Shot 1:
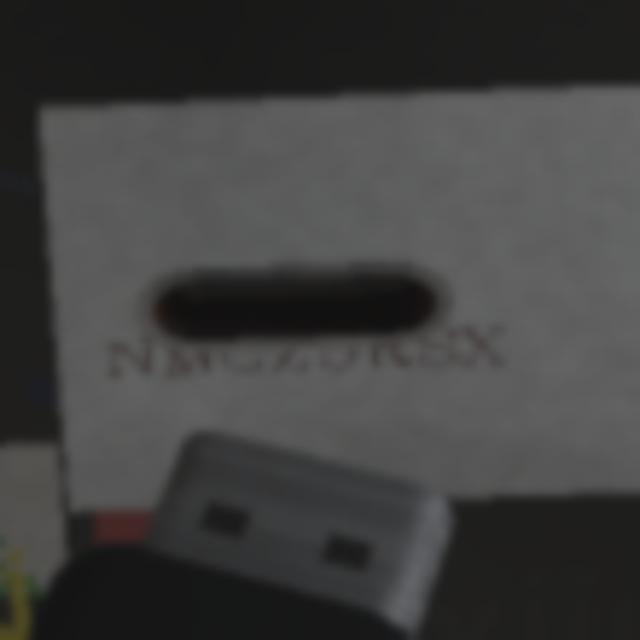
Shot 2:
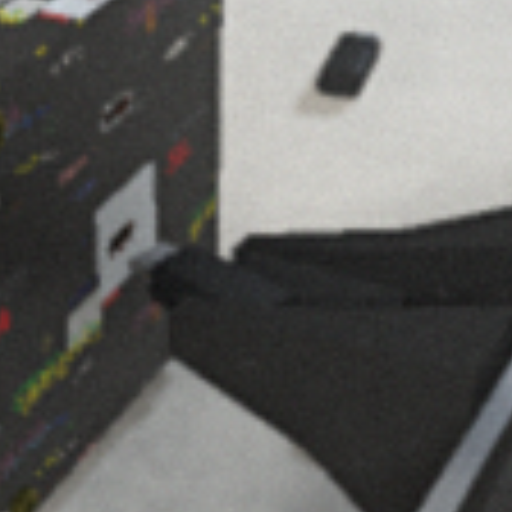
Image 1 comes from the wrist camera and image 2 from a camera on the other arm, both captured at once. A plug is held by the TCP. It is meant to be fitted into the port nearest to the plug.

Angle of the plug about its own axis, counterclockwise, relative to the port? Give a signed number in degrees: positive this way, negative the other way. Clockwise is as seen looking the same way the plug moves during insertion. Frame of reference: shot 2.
-2

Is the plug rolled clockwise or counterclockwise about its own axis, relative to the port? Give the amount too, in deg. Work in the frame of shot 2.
Clockwise, 2°

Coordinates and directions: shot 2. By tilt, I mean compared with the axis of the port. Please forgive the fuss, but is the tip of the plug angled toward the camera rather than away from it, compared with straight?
No

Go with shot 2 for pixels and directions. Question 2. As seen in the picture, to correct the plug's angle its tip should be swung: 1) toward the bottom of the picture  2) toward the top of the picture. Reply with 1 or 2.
1

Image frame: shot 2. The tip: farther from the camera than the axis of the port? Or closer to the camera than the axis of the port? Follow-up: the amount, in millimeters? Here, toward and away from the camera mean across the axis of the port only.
Farther, 1.9 mm

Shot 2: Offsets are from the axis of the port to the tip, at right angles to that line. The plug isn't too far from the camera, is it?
Yes, it is.
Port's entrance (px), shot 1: (294, 307)
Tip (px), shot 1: (317, 480)
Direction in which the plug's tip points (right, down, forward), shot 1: [0.33, -0.51, 0.79]
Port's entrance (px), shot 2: (121, 237)
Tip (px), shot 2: (145, 256)
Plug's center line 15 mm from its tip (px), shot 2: (208, 291)
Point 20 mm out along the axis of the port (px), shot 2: (230, 269)
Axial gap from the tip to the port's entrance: 4.2 mm
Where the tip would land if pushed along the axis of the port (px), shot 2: (122, 249)
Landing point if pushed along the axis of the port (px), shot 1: (310, 366)

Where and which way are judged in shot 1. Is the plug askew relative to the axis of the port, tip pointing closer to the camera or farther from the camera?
Farther

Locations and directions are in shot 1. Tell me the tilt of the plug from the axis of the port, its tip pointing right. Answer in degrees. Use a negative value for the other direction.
+19

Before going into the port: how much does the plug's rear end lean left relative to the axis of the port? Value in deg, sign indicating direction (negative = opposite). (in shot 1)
+19
